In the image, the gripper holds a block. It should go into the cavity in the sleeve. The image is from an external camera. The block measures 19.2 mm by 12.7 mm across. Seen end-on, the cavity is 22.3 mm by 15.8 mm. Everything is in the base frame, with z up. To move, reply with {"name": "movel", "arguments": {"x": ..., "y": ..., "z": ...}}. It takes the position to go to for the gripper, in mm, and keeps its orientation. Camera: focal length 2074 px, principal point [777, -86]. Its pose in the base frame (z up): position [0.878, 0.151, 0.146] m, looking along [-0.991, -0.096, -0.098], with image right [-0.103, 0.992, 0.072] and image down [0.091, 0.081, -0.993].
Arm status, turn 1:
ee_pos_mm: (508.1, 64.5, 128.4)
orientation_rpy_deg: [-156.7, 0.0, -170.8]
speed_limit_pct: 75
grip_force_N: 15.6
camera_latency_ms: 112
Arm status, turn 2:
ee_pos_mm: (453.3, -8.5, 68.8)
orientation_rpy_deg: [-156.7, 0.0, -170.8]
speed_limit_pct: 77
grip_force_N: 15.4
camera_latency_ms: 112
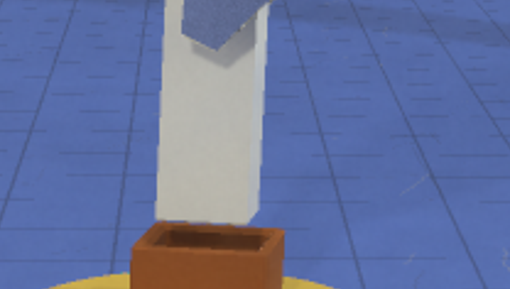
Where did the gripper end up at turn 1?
(508.1, 64.5, 128.4)
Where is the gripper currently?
(453.3, -8.5, 68.8)
